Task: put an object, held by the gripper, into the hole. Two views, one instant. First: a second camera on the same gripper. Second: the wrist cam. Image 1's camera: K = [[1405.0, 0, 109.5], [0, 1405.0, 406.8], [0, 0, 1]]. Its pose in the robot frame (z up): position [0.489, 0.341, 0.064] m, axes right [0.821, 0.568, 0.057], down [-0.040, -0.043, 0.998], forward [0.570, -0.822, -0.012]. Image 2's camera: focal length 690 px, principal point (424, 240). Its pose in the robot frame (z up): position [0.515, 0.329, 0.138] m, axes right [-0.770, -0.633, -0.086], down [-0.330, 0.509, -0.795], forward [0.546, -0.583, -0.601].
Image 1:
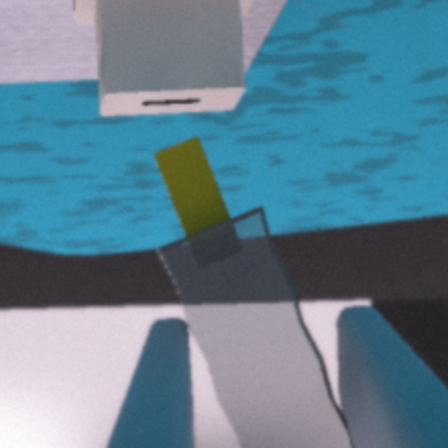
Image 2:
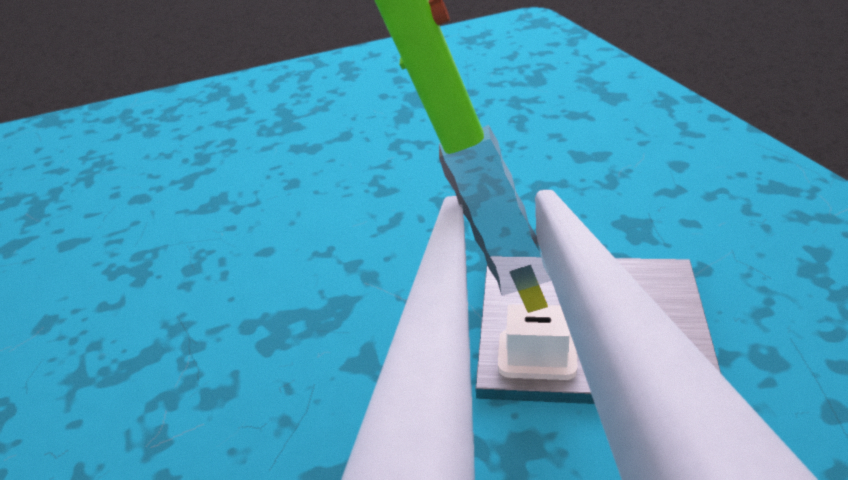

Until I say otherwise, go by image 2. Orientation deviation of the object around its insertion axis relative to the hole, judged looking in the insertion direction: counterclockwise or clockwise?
counterclockwise
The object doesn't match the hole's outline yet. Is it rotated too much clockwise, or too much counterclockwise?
It's rotated too much counterclockwise.
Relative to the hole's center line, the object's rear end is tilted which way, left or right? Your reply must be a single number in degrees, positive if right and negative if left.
-18
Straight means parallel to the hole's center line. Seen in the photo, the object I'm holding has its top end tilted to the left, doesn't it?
Yes
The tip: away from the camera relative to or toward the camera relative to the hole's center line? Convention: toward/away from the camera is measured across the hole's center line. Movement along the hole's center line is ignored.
toward
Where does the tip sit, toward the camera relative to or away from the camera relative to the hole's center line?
toward
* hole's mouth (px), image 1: (171, 102)
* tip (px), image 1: (175, 145)
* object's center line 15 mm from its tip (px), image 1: (235, 293)
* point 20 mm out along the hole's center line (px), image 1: (183, 312)
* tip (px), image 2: (537, 309)
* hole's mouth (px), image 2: (537, 319)
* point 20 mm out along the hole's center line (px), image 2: (539, 245)
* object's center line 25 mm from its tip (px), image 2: (497, 217)
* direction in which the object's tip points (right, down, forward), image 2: [0.39, 0.75, 0.53]
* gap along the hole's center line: 4 mm
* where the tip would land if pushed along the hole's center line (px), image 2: (537, 324)
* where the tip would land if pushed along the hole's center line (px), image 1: (173, 98)
